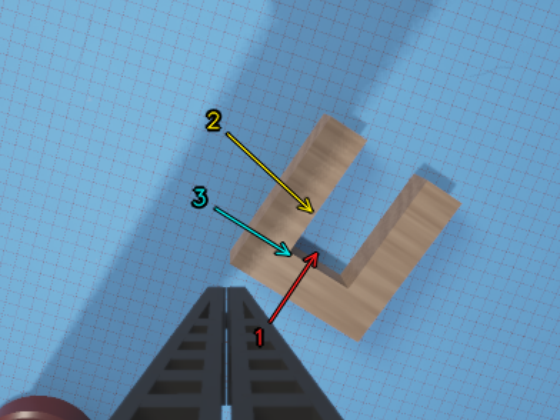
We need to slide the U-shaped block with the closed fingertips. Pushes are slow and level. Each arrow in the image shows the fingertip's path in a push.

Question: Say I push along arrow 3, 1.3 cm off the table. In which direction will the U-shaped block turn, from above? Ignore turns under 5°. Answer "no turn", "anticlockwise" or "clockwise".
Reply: anticlockwise
